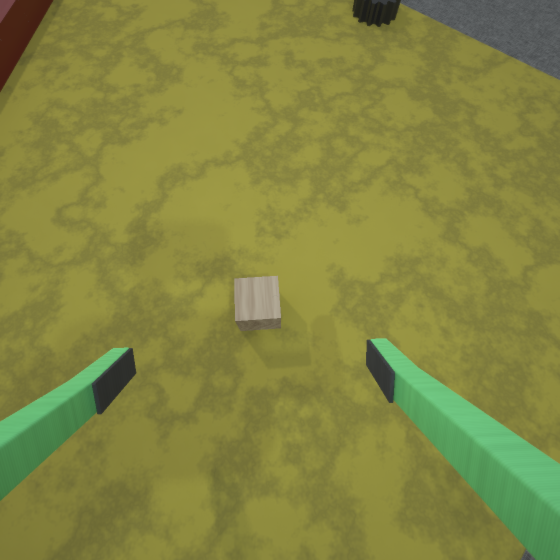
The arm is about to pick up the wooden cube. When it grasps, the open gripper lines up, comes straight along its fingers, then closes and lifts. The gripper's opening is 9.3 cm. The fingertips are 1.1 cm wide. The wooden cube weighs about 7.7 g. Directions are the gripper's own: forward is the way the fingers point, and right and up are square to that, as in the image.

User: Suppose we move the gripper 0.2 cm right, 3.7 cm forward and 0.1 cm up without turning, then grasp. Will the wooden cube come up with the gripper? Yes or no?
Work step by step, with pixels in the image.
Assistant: Open fingertips: (170, 323) and (347, 317)
Their height above the table: 1.8 cm
Way in: clear.
The fingers overlap it by 0.5 cm from their tips.
Width at the pads: 2.3 cm
Once gripped, the pads press on it head-on.
Weight: about 7.7 g
Center of mass: (258, 304)
The pads can hold that.
Answer: Yes

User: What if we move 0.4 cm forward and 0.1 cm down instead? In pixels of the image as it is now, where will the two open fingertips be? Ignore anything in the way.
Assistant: (139, 358) and (362, 350)

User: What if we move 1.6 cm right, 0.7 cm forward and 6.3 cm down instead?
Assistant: (194, 474) and (389, 465)

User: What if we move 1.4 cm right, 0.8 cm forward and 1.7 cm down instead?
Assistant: (181, 385) and (390, 377)

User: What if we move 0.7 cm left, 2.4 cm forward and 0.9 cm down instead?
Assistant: (145, 353) and (336, 346)

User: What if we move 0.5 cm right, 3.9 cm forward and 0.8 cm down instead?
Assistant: (178, 338) and (352, 332)

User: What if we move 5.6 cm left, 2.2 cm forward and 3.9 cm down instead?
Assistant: (52, 414) and (238, 407)

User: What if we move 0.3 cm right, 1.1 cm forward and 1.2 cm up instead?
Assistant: (149, 321) and (365, 313)

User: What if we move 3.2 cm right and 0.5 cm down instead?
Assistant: (215, 369) and (441, 360)
